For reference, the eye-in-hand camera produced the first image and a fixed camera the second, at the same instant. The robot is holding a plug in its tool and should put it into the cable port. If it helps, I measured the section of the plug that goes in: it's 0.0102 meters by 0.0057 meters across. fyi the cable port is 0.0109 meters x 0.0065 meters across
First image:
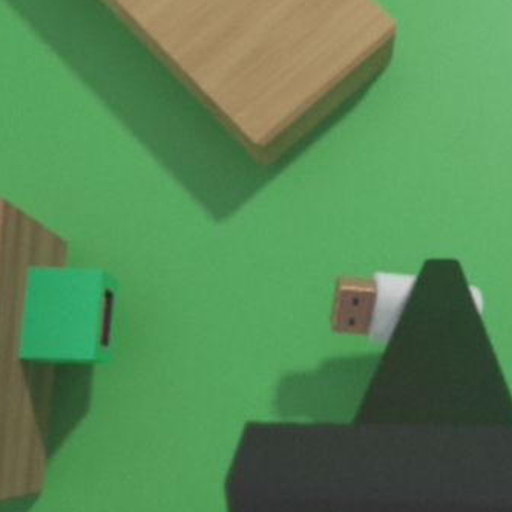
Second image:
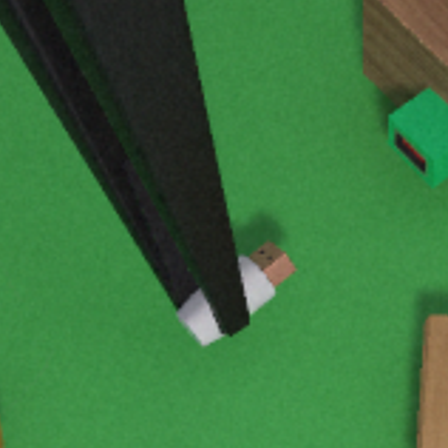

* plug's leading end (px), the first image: (334, 303)
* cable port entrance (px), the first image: (106, 318)
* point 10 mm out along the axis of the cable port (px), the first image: (159, 319)
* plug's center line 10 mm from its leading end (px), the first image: (384, 307)
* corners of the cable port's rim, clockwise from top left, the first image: (104, 287), (113, 292), (108, 347), (99, 344)
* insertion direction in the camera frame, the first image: [-1.00, -0.04, -0.09]
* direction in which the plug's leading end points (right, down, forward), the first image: [-0.96, -0.10, -0.26]
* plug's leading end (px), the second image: (283, 254)
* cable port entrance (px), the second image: (410, 152)
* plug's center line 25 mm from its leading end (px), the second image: (201, 320)
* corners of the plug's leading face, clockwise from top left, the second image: (268, 239), (285, 252), (297, 270), (280, 256)
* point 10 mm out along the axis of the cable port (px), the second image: (380, 174)
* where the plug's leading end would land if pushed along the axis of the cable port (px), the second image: (421, 155)
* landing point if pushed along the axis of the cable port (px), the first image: (103, 295)
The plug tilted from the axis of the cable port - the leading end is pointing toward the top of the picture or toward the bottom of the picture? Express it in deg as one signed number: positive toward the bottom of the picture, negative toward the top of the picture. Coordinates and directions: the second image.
-3
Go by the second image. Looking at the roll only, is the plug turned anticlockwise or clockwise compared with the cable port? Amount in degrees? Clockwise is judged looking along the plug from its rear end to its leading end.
anticlockwise, 36 degrees
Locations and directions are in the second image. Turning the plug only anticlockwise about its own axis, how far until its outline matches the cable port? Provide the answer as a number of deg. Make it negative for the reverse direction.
-36
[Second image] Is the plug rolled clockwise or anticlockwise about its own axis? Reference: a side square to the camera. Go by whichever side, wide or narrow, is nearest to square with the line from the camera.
clockwise
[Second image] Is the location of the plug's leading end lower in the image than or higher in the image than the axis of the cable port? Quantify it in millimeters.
lower, 2.0 mm
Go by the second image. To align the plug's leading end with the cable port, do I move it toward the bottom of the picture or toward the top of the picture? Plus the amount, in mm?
up, 2.0 mm
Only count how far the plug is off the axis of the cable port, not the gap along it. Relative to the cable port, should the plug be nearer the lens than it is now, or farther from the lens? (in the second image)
Farther
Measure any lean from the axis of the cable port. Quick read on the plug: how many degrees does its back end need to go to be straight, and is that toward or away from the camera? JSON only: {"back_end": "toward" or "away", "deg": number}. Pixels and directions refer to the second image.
{"back_end": "toward", "deg": 10}
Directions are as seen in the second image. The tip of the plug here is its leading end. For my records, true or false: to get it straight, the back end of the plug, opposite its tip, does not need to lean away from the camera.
True
